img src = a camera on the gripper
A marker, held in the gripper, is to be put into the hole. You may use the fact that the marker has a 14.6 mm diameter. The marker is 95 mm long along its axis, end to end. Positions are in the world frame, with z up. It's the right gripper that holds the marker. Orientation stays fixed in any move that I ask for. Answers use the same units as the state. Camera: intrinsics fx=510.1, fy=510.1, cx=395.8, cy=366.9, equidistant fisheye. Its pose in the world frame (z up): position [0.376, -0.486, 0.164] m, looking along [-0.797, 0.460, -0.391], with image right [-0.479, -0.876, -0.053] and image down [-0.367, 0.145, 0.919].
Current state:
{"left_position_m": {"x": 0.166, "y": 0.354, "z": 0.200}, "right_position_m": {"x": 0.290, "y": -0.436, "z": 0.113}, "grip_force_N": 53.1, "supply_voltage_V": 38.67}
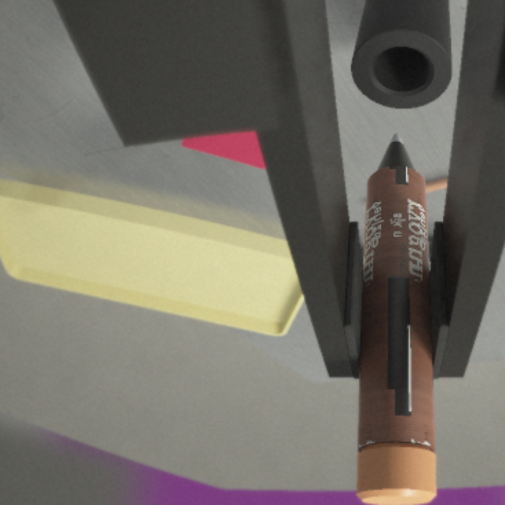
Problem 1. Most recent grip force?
53.1 N
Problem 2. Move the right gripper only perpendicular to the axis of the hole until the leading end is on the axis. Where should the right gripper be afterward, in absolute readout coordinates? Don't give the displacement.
{"x": 0.303, "y": -0.444, "z": 0.113}
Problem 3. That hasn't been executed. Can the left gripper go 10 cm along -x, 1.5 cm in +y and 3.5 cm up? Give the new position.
{"x": 0.066, "y": 0.369, "z": 0.235}
